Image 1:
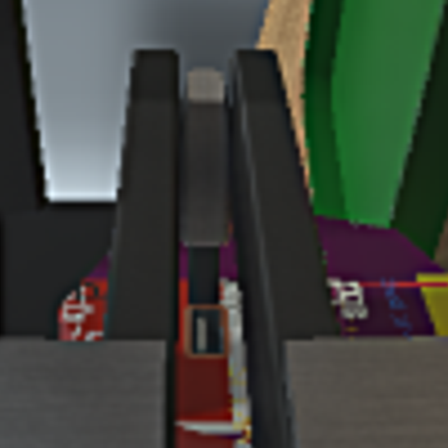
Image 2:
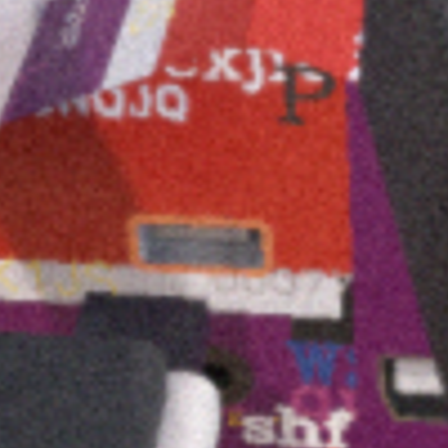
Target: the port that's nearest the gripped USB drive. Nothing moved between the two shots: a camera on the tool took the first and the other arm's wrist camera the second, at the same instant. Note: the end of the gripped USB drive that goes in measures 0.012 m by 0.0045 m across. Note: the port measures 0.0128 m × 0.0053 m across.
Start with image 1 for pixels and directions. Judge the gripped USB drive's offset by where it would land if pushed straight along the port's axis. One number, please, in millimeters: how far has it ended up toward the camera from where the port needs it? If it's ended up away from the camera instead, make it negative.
+3.4 mm
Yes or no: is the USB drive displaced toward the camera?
Yes
